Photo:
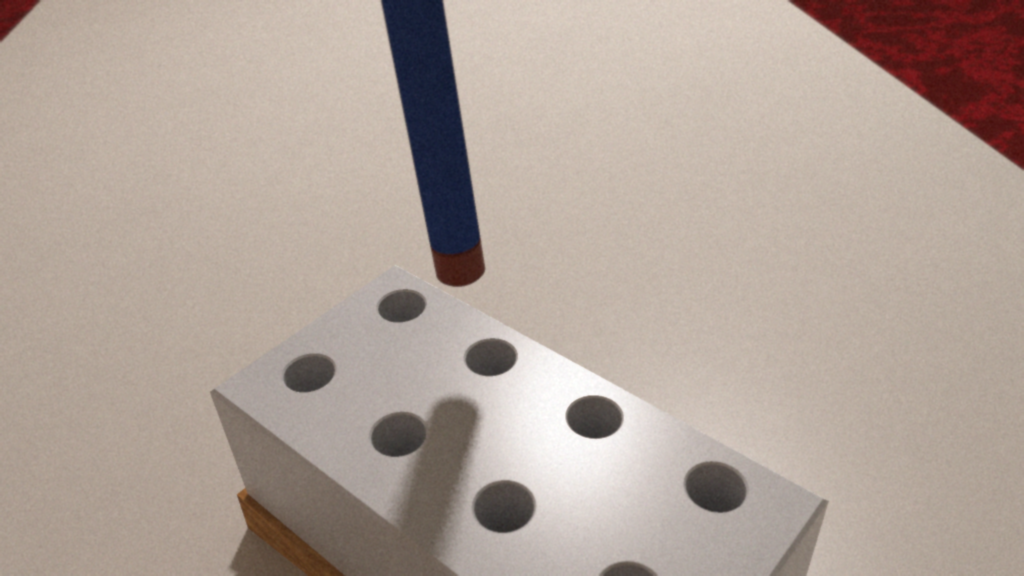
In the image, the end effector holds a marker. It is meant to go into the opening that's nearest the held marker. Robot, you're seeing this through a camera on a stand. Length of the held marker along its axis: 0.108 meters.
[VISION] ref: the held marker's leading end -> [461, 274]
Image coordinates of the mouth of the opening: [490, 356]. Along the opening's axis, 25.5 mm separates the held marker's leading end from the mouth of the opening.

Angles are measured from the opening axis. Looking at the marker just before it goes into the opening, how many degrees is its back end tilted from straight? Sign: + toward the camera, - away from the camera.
-2°
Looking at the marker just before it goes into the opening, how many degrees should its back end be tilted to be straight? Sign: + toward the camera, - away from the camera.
+2°
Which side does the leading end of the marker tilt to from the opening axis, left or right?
right
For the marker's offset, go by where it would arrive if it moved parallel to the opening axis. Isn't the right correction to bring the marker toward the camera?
Yes
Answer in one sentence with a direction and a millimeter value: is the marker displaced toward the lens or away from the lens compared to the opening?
It is displaced 4.1 mm away from the lens.
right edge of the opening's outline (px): [515, 354]
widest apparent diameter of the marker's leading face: 42 px
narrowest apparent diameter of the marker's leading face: 25 px
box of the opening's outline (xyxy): [465, 339, 516, 375]
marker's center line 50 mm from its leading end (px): [428, 89]
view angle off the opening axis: 46 deg
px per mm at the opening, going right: 3.8
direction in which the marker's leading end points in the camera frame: [0.11, 0.78, 0.61]
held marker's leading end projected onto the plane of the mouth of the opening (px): [468, 348]
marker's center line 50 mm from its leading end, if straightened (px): [442, 91]
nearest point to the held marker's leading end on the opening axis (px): [484, 282]
